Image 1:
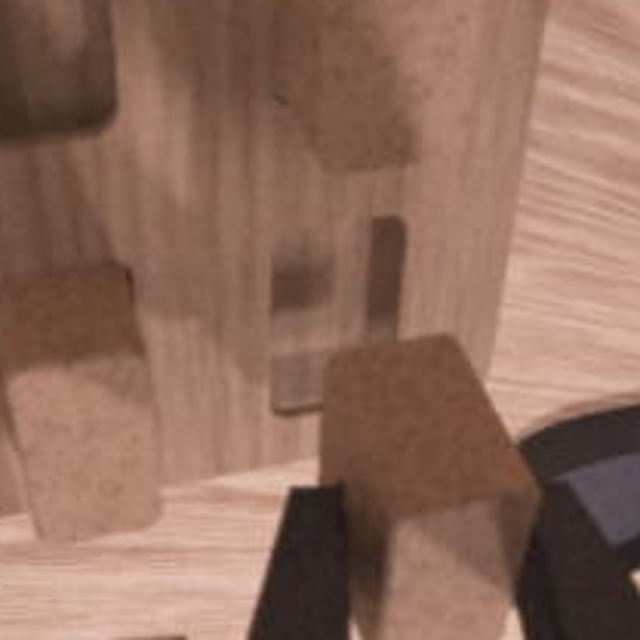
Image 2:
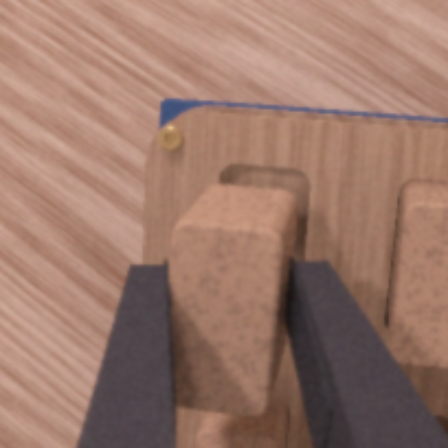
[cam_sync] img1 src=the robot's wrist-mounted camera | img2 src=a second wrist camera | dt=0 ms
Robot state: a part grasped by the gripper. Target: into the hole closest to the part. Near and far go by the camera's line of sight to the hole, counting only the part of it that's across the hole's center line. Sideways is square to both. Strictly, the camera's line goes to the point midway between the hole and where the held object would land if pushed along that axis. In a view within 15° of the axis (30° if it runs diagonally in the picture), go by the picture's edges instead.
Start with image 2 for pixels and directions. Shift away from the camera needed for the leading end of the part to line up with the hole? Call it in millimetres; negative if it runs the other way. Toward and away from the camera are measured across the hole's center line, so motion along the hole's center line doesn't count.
1
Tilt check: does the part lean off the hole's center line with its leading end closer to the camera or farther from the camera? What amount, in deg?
0 deg
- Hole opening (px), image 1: (336, 322)
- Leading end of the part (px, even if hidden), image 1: (382, 433)
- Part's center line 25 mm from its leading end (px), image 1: (451, 586)
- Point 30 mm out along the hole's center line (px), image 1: (408, 481)
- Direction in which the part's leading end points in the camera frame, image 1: [-0.28, -0.66, 0.70]
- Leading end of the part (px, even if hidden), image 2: (246, 271)
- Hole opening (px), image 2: (260, 246)
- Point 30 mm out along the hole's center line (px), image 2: (237, 296)
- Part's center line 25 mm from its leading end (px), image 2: (221, 322)
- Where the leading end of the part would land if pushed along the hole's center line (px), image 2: (260, 240)
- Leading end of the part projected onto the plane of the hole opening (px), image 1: (335, 330)
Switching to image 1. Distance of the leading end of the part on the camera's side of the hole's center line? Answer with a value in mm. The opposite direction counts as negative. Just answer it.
-1
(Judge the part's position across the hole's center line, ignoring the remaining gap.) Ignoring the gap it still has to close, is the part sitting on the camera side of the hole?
No
